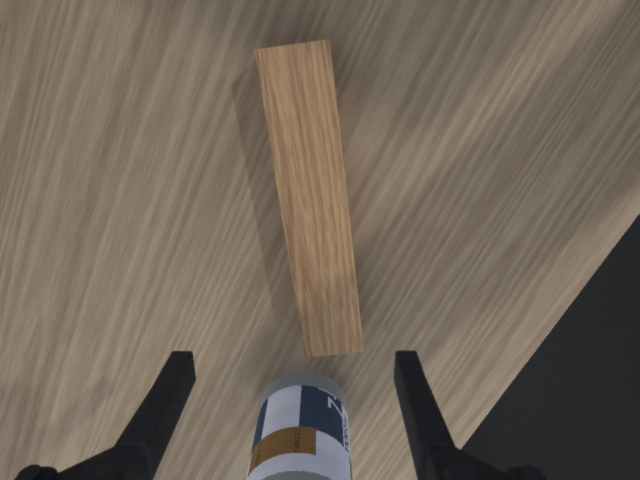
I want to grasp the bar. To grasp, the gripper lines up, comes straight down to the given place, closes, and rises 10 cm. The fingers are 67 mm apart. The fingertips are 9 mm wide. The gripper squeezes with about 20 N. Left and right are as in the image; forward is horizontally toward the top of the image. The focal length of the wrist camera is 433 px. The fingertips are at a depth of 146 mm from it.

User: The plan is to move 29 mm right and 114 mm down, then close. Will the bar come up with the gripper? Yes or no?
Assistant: No
